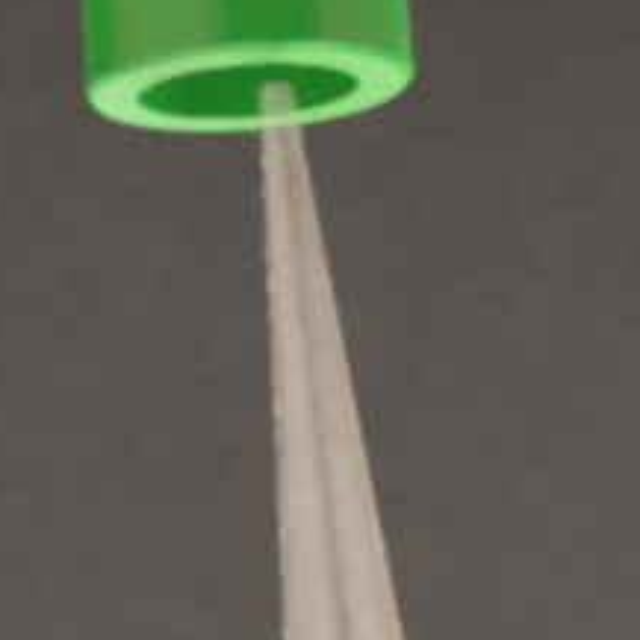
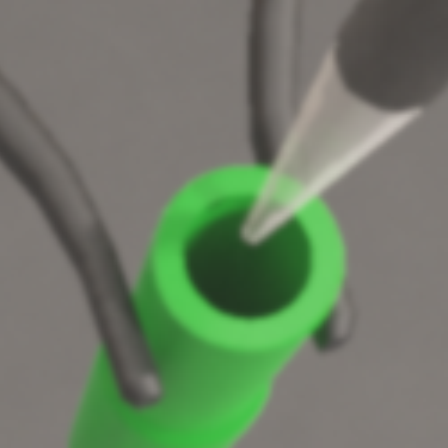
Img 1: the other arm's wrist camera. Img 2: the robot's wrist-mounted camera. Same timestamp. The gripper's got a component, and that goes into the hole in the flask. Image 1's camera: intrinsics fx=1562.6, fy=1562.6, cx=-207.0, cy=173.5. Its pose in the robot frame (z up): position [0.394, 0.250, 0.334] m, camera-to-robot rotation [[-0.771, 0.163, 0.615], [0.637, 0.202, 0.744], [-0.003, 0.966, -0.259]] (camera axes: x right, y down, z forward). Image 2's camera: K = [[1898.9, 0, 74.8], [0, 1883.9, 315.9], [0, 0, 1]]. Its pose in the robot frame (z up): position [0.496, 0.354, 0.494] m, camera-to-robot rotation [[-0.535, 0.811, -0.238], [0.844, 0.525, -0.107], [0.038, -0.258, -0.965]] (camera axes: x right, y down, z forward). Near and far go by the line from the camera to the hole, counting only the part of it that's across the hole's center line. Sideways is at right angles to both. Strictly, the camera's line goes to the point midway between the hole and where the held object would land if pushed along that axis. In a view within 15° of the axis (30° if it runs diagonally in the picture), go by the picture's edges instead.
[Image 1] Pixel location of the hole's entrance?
(246, 93)
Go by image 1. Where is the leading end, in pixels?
(274, 86)
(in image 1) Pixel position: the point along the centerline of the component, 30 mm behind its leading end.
(333, 568)
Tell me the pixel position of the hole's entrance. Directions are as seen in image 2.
(248, 256)
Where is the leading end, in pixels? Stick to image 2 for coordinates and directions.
(251, 233)
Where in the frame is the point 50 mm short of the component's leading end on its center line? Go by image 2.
(379, 73)
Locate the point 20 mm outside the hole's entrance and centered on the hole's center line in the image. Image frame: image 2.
(278, 205)
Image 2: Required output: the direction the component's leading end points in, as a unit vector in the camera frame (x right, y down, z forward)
[-0.12, 0.22, 0.97]
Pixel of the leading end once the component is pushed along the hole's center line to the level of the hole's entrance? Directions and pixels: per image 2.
(251, 233)
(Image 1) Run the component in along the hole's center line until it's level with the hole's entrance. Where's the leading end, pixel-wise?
(274, 83)
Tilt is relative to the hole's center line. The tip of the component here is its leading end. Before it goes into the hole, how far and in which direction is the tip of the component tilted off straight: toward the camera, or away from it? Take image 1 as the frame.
2° toward the camera
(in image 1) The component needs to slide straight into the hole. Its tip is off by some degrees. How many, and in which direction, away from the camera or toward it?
2 degrees, toward the camera.
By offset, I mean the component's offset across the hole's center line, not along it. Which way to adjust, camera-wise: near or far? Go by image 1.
Far.
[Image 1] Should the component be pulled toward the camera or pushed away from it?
pushed
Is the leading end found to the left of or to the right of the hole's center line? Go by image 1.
right
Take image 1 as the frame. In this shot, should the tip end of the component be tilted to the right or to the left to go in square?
It should be tilted to the right.
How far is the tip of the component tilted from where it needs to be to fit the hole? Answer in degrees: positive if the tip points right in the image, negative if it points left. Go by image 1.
-3°
